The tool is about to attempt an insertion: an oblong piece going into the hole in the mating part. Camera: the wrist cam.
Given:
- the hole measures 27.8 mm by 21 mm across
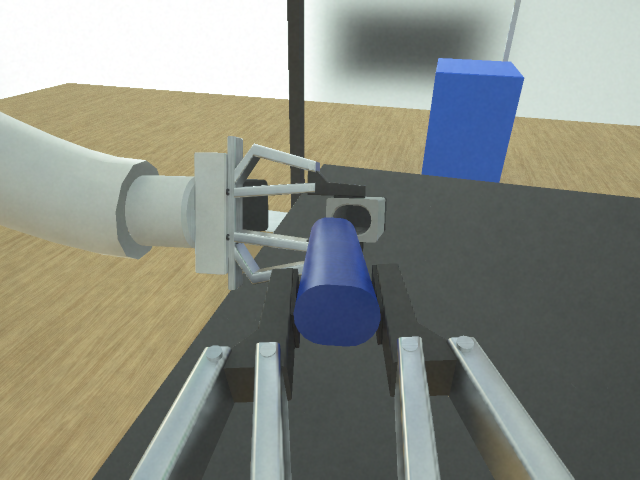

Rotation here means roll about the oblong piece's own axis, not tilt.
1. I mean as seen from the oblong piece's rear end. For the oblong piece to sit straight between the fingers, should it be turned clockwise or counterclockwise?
counterclockwise
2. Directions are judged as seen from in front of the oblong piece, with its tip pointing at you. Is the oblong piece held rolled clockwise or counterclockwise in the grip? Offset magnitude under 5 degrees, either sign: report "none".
counterclockwise
